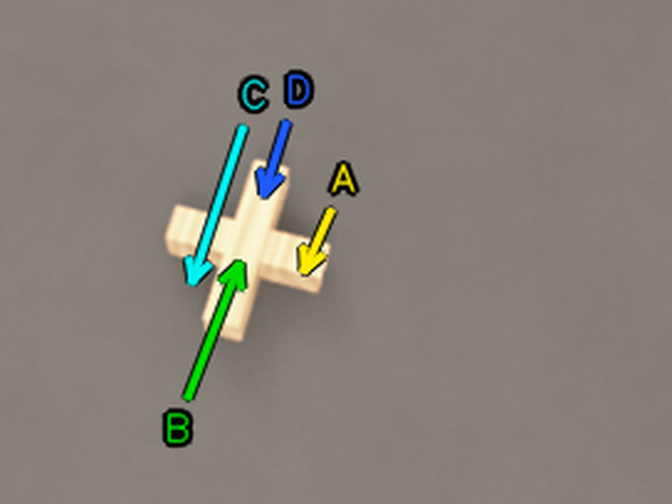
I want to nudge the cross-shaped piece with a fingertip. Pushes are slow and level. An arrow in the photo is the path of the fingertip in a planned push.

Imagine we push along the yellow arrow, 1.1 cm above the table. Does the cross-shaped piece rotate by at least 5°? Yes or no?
Yes
